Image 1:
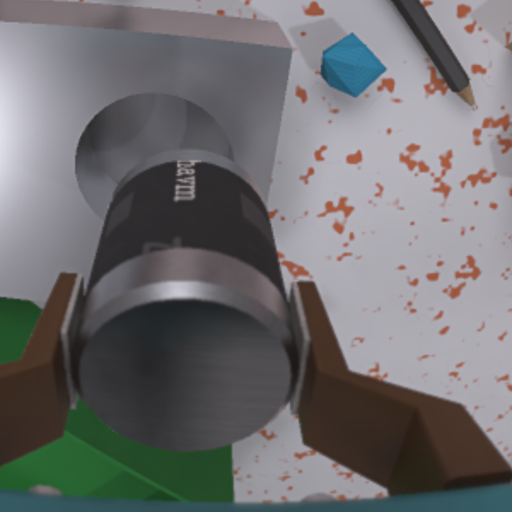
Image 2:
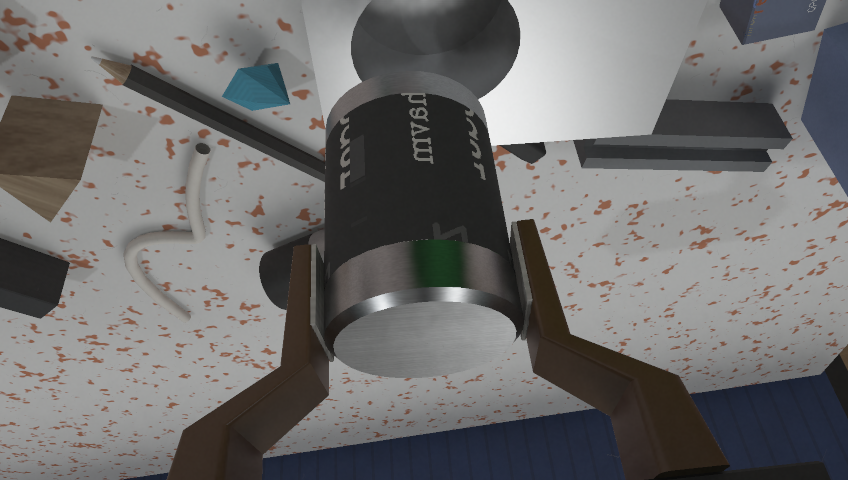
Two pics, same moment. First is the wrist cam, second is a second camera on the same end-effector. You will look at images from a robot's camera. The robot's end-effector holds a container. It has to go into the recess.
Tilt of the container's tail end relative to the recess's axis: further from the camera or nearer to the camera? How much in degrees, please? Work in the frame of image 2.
Further, 1 deg
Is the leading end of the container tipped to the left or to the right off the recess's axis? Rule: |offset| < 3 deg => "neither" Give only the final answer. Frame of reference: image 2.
neither
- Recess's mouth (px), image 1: (154, 169)
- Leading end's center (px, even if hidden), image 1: (187, 220)
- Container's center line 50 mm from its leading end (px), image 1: (185, 337)
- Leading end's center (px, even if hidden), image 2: (406, 127)
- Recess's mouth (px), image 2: (436, 49)
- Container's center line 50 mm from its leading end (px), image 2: (420, 289)
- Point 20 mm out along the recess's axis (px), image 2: (443, 95)
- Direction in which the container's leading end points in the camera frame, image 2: [-0.08, -0.83, 0.55]
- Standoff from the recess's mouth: 31.0 mm
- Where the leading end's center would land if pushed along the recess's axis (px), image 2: (398, 53)
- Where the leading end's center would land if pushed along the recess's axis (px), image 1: (189, 172)
